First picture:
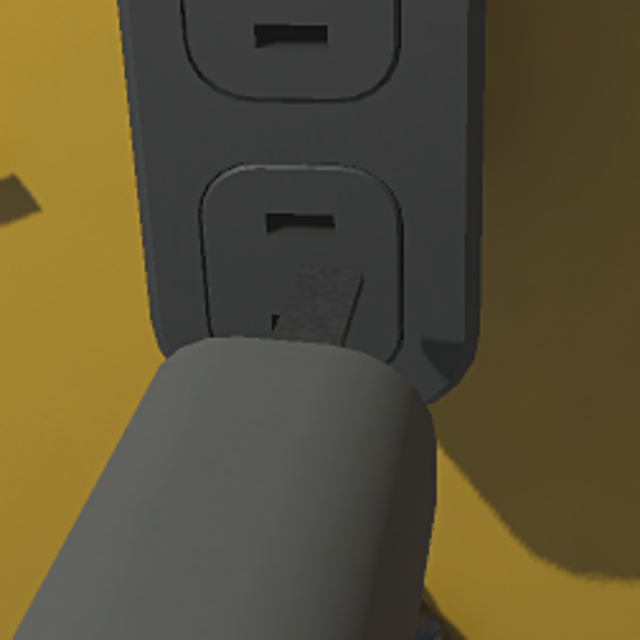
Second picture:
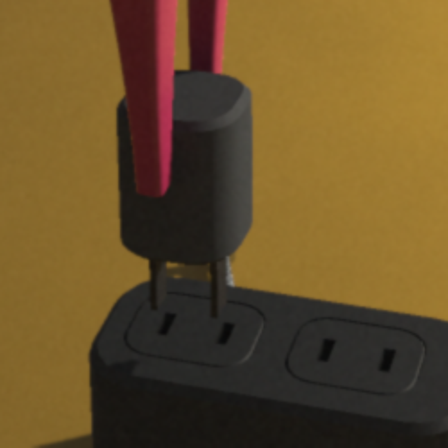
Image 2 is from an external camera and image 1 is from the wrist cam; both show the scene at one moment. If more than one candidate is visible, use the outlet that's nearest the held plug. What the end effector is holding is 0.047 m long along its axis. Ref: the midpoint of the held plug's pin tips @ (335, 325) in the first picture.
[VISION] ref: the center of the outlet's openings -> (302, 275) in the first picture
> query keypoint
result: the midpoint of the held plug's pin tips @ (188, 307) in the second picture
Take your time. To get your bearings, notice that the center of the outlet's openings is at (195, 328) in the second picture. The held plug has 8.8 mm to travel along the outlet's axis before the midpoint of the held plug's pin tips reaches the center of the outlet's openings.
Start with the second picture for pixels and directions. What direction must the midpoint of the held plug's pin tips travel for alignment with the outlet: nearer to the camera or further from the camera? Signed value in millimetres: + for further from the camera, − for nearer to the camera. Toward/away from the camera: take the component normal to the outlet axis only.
4.6
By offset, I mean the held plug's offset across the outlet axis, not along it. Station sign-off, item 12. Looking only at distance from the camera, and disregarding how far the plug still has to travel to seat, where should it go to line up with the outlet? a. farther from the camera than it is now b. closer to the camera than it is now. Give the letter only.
a
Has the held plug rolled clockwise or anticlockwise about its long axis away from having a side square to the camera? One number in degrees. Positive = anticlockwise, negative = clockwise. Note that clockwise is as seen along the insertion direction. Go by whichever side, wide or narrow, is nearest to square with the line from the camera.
-18
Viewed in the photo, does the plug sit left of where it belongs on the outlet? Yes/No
Yes
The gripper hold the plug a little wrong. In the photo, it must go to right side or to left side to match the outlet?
Right side
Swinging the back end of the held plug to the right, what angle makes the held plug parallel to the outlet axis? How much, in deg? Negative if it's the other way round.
1
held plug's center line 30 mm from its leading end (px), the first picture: (251, 575)
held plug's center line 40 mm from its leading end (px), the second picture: (185, 129)
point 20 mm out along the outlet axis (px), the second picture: (194, 247)
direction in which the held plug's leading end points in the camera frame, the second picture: [-0.02, 0.94, 0.34]
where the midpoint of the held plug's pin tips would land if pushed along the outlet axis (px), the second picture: (189, 342)
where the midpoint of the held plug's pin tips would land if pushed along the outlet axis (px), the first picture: (346, 276)
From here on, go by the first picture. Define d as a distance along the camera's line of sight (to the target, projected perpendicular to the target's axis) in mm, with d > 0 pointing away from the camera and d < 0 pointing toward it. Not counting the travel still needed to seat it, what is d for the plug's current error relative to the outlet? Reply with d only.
-1.3
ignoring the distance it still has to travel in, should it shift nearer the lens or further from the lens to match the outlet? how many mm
further from the lens, 1.3 mm
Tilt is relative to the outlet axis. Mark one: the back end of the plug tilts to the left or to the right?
left
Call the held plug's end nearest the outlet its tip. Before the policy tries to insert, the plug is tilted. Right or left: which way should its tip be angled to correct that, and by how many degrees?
Left, 4 degrees
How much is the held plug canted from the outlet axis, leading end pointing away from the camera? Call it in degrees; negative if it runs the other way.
-3
